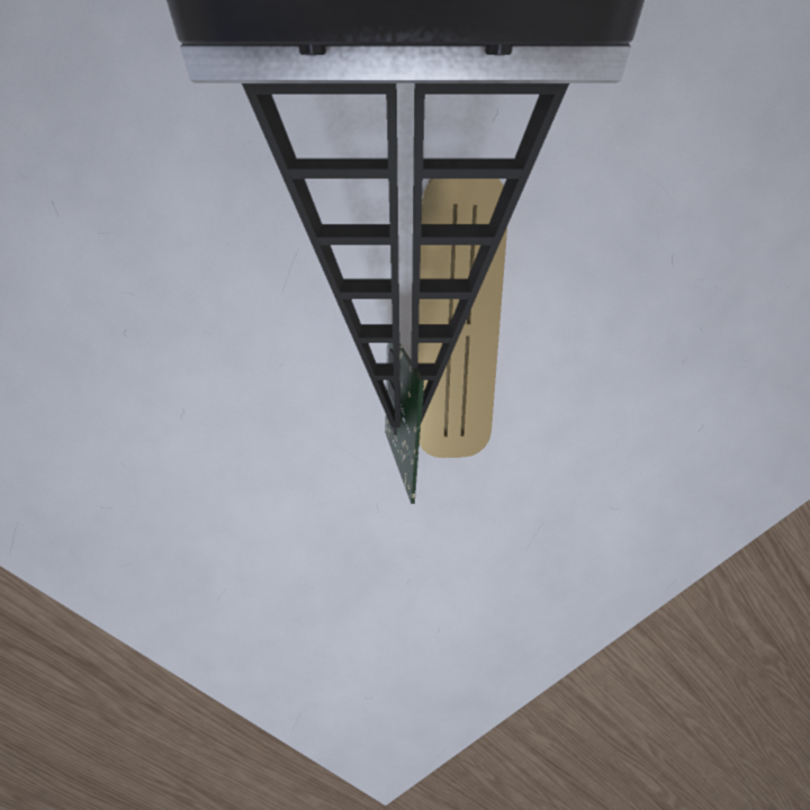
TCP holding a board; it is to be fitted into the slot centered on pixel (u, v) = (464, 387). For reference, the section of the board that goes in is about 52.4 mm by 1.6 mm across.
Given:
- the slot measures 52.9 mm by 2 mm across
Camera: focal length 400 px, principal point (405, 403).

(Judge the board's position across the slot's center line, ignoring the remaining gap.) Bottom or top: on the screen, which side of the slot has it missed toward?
top
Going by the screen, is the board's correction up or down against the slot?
The correction is down on the screen.
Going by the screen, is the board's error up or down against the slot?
The error is up on the screen.
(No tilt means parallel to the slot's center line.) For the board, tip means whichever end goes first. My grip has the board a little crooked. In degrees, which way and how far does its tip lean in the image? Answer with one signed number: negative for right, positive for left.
8°
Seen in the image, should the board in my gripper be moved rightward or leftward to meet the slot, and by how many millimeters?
Rightward, 40.2 mm
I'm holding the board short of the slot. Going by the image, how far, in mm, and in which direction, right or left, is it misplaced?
40.2 mm, left
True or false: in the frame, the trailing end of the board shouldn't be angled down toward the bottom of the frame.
True
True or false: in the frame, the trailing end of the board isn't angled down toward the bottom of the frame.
False
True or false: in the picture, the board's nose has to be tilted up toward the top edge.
False
